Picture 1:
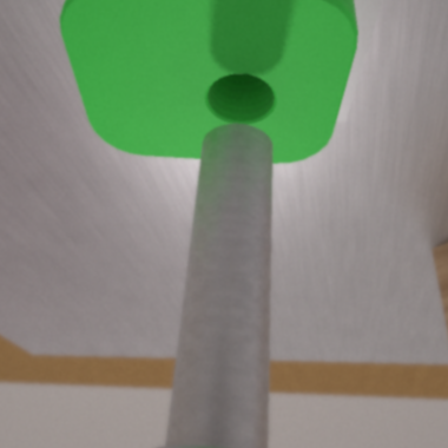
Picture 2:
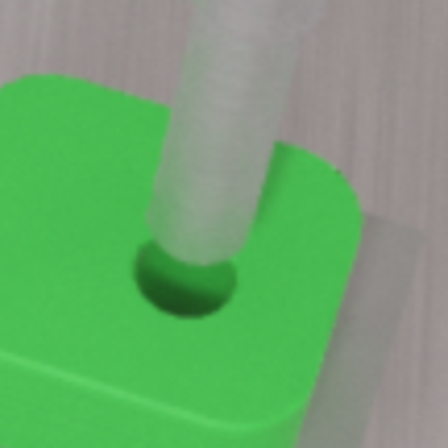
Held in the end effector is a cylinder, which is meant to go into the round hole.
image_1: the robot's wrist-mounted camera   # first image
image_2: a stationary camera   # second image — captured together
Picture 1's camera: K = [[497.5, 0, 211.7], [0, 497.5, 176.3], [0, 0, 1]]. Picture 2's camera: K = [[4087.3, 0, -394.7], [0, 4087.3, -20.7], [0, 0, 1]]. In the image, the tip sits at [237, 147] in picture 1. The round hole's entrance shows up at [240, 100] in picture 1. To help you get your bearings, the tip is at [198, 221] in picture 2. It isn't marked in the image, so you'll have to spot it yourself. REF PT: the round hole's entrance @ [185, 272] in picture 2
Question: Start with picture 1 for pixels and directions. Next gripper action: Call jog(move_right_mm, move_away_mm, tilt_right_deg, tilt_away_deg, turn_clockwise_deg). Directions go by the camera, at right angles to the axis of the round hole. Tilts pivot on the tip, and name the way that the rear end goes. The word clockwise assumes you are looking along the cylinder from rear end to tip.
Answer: jog(0.0, 0.1, 0, 0, 0)
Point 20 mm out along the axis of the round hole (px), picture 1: [234, 192]
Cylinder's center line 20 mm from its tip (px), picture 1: [230, 255]
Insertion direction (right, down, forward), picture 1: [0.08, -0.81, 0.58]
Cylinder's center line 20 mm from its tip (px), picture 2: [223, 123]
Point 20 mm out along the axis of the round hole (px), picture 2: [209, 178]
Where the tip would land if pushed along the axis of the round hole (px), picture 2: [186, 271]
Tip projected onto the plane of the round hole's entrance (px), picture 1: [240, 100]
